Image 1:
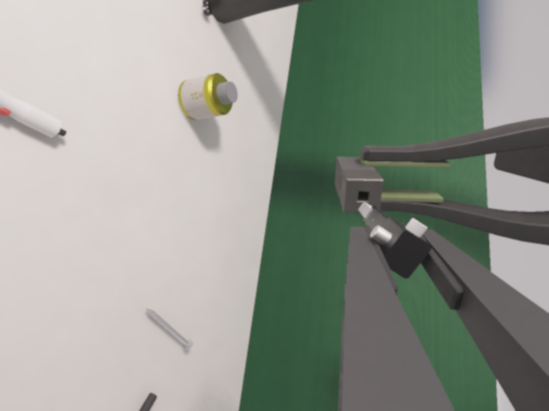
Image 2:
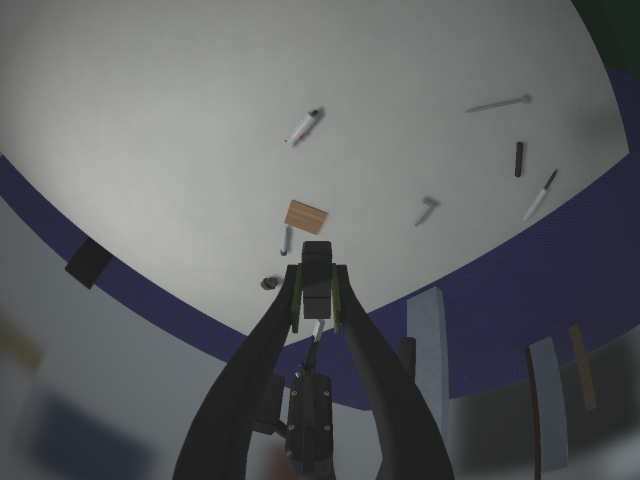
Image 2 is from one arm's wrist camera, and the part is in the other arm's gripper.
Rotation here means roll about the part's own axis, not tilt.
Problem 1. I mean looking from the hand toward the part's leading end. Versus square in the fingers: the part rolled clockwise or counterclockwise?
clockwise

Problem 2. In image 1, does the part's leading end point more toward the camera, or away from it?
away

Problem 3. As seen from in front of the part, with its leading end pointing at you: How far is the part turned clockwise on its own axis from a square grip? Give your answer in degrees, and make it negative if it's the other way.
-31
